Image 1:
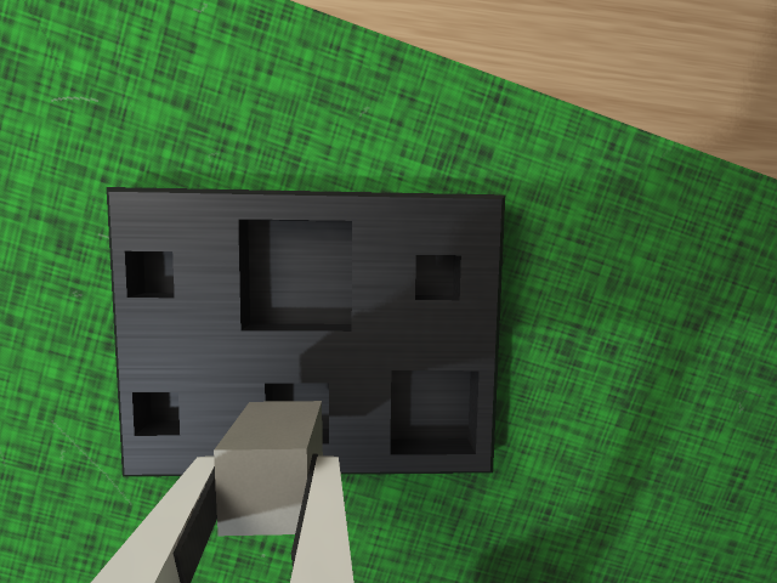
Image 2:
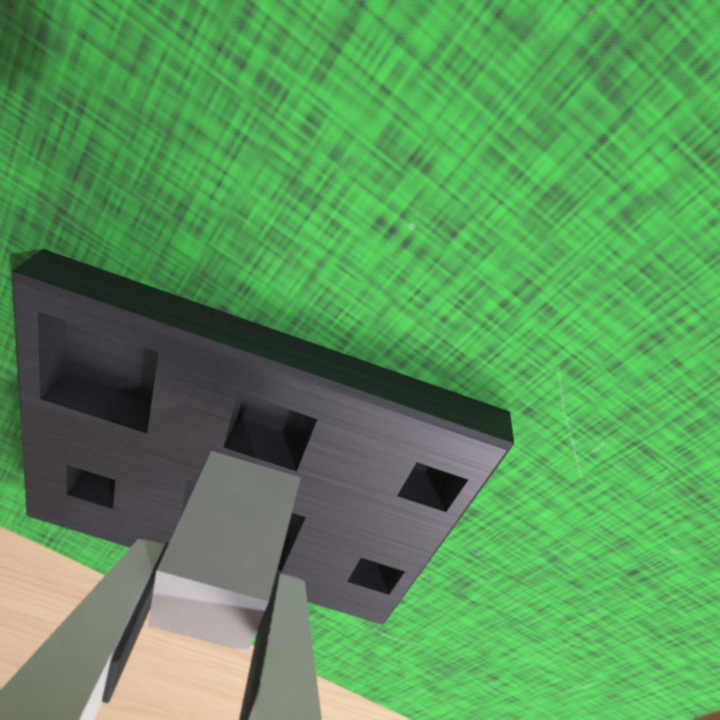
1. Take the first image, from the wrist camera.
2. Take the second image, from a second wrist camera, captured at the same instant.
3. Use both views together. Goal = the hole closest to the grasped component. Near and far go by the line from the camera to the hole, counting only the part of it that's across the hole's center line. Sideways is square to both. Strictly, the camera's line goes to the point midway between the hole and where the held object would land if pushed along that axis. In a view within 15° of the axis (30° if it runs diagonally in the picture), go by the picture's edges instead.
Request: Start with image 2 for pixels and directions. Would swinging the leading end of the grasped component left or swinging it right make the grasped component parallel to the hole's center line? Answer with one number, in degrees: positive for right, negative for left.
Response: 1
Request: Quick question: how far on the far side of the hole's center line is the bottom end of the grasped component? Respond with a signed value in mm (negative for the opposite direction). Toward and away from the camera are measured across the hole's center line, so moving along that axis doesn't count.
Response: 1
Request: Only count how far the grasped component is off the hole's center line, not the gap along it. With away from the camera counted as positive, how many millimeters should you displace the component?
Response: -1 mm
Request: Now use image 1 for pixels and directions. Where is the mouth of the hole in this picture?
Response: (297, 413)
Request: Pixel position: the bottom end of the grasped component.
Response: (286, 435)
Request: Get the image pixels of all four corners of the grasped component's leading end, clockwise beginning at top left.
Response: (249, 401), (321, 401), (322, 468), (252, 469)
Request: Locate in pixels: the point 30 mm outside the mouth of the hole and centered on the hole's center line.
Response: (283, 448)
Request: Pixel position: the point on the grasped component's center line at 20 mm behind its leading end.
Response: (274, 464)
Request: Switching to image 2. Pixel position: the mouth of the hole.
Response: (268, 433)
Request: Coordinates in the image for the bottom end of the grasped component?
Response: (247, 492)
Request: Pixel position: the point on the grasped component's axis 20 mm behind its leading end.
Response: (225, 556)
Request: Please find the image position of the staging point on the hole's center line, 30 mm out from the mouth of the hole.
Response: (239, 512)
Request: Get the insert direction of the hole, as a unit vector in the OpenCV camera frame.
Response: [0.13, -0.58, 0.81]
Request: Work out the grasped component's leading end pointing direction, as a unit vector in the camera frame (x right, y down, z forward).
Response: [0.11, -0.58, 0.81]
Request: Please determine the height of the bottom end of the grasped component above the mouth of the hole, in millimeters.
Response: 22
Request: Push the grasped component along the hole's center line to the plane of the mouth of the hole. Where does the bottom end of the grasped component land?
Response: (269, 436)
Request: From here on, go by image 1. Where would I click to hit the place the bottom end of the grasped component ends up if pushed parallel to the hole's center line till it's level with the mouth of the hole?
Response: (296, 411)
